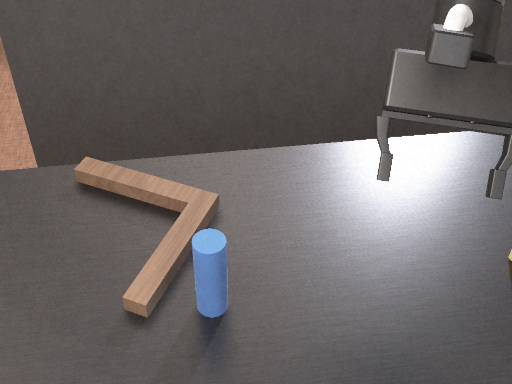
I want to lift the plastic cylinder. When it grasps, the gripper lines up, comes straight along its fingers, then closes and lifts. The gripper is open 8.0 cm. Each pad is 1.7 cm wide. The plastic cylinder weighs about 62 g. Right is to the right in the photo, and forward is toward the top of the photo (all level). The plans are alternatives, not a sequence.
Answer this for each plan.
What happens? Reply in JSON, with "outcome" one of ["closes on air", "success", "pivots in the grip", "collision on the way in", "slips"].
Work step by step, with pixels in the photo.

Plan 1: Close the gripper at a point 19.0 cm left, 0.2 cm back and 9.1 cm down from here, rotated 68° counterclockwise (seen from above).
Open fingertips: (183, 290) and (237, 237)
Their height above the table: 6.6 cm
Way in: clear.
The fingers overlap it by 3.1 cm from their tips.
Width at the pads: 3.0 cm
Once gripped, the pads press on it head-on.
Weight: about 62 g
Center of mass: (210, 274)
The pads can hold that.
Answer: {"outcome": "success"}

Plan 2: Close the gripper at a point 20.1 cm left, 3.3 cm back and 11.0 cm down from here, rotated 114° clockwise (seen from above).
Open fingertips: (168, 331) and (226, 275)
Their height above the table: 4.7 cm
Way in: a finger hits the plastic cylinder at (226, 264).
Answer: {"outcome": "collision on the way in"}
